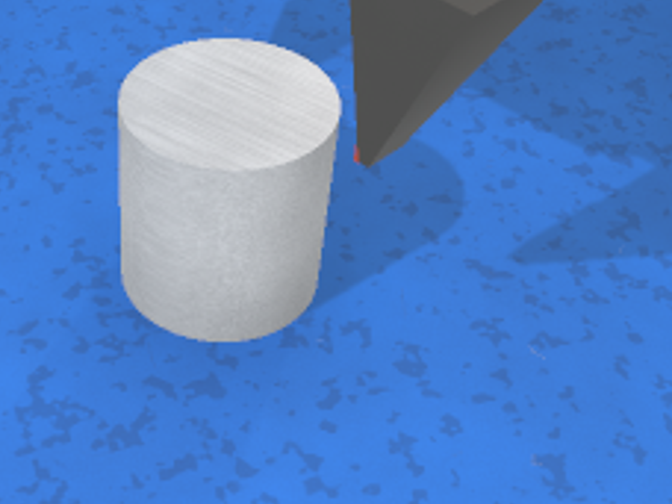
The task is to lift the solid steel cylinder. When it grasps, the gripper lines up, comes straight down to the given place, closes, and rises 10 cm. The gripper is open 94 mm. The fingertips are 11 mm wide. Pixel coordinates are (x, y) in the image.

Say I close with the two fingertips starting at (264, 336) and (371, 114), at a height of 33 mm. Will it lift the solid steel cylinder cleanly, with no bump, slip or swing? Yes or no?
No
